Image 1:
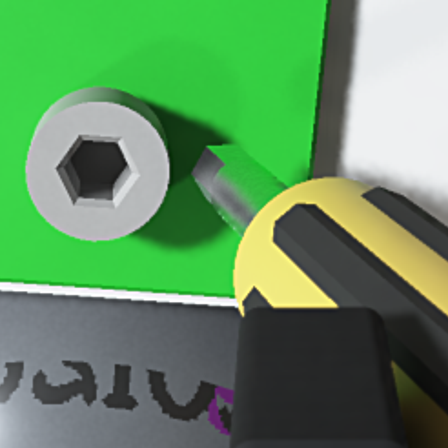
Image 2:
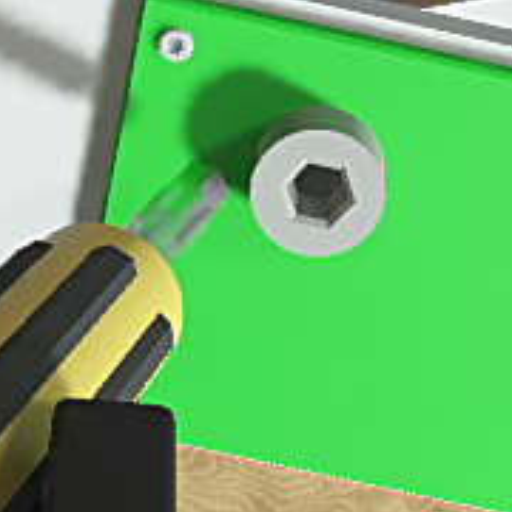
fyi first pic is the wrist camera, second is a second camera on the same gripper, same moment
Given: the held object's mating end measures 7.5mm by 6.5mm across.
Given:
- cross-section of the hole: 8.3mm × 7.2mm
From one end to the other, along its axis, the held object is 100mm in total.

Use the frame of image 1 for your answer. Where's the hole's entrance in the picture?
[97, 171]
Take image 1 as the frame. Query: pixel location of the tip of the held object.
[220, 170]
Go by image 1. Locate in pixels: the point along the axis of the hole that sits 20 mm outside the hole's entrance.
[93, 213]
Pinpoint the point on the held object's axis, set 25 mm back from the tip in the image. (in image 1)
[278, 225]
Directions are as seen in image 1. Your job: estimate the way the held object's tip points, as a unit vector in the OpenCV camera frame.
[-0.29, -0.16, 0.94]
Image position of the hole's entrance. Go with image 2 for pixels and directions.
[317, 194]
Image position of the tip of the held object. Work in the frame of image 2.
[202, 187]
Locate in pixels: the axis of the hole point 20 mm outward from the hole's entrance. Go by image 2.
[314, 252]
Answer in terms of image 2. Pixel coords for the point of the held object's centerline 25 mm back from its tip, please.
[145, 252]
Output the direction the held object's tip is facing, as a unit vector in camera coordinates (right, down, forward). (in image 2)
[0.27, -0.44, 0.86]
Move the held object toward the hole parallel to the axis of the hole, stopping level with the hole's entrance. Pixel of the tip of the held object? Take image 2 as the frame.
[203, 182]
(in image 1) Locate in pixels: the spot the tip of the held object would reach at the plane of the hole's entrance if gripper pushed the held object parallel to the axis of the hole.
[220, 167]
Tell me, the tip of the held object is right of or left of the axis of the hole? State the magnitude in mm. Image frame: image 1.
15 mm right
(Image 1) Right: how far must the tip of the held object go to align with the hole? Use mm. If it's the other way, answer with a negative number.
-15
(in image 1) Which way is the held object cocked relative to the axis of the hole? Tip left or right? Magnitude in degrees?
11° left
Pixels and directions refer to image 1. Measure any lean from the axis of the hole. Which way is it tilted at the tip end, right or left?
left
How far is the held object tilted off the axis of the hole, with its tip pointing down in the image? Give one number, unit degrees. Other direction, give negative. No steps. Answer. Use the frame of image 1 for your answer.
-1
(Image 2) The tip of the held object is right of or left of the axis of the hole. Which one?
Left
